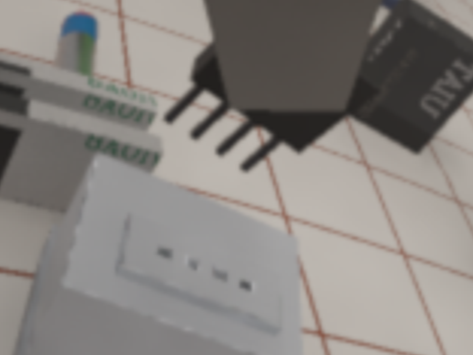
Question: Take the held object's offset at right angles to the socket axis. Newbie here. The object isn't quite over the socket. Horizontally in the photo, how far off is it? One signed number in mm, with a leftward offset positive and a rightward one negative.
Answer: +11.2 mm
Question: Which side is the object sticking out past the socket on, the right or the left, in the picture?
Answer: left
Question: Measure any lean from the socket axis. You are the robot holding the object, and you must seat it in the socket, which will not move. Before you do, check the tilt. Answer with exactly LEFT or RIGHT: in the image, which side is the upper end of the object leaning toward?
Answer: RIGHT
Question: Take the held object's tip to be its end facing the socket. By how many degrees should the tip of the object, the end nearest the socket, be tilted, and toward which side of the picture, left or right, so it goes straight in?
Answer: 12° to the right
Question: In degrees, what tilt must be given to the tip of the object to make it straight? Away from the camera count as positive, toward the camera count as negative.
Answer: -5°
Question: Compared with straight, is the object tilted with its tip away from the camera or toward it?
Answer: It's tilted with its tip away from the camera.
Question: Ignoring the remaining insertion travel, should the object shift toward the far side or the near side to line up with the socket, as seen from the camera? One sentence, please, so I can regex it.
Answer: It should shift toward the near side.
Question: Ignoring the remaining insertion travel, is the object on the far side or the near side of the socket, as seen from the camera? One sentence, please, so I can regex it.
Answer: It is on the far side.
